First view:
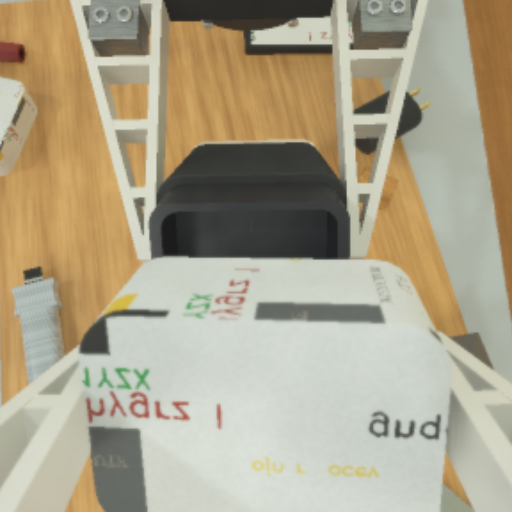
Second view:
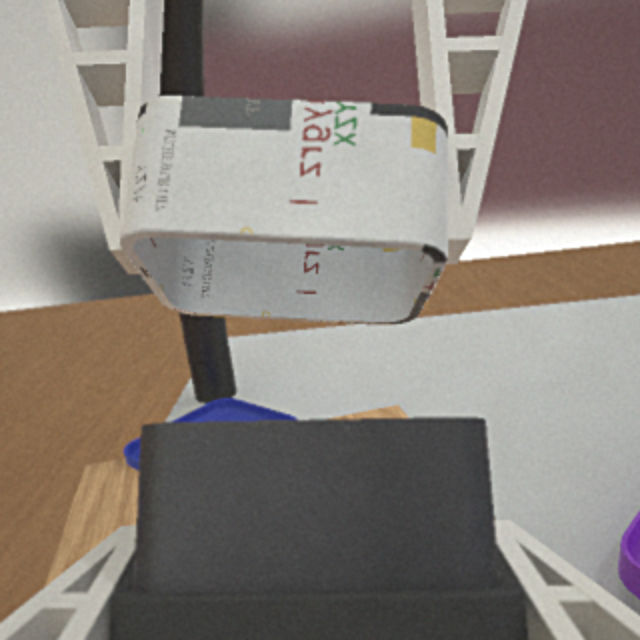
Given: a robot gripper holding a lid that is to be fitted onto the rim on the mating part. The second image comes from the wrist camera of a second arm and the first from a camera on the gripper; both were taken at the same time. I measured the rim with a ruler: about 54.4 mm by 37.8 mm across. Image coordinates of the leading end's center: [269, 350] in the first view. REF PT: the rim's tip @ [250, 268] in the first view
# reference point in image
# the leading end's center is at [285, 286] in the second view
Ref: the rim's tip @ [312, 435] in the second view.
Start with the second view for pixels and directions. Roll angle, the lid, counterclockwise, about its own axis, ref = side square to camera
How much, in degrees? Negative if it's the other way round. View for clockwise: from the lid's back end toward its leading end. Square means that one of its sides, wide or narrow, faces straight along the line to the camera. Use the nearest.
-4
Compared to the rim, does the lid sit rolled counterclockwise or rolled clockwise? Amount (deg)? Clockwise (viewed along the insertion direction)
0 degrees
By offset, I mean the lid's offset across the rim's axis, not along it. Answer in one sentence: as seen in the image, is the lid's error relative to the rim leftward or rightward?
Its error is leftward.
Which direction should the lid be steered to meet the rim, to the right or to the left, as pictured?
It should be steered to the right.
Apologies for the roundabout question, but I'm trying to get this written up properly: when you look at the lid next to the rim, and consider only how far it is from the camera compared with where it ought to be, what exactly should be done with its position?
Move it closer to the camera
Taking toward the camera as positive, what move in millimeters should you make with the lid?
7 mm
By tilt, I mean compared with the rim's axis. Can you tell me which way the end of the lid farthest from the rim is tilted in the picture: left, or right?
Right
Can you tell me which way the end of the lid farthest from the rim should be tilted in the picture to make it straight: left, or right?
Left
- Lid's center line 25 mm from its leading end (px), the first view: [260, 430]
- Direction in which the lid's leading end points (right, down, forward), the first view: [0.10, -0.26, 0.96]
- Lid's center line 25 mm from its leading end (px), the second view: [293, 178]
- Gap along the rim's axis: 32 mm
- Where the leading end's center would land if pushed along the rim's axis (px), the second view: [287, 440]
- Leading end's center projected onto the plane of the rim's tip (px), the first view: [268, 289]
